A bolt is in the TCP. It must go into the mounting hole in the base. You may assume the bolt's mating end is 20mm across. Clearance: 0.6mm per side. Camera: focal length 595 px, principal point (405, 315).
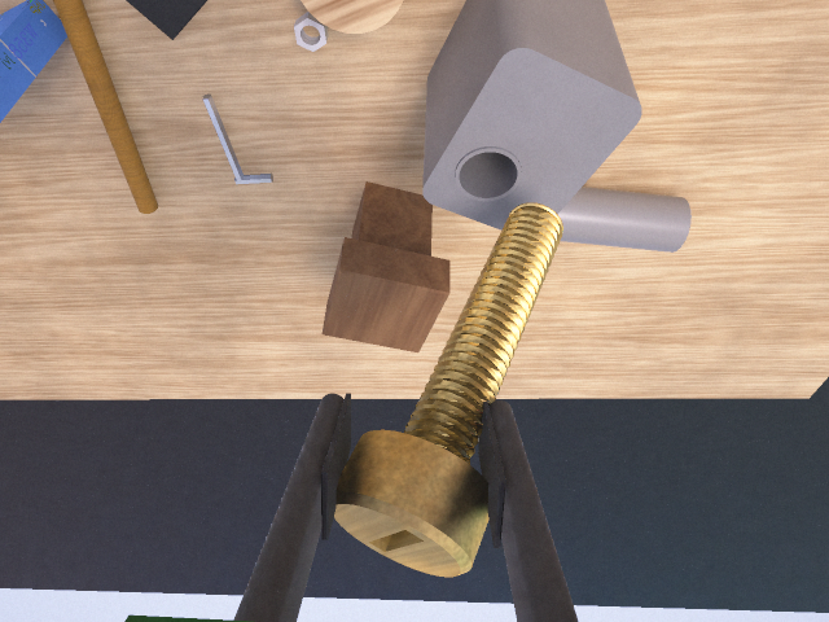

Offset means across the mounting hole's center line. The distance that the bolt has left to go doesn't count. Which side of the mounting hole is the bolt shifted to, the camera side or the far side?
The far side, 7 mm.
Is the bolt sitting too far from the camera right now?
Yes
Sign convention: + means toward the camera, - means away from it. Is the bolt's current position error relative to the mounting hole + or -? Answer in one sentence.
The error is -.
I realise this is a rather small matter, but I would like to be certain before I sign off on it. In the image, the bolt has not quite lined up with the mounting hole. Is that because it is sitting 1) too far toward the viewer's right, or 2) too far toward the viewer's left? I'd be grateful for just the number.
1
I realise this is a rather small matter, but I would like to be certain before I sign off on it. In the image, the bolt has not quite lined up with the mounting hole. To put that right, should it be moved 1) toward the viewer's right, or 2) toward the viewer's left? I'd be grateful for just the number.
2
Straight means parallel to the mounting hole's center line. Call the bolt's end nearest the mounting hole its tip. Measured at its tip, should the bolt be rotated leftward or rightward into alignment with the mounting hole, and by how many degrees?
Leftward, 21.1°
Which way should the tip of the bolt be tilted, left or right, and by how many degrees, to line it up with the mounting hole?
Left, 21.1 degrees
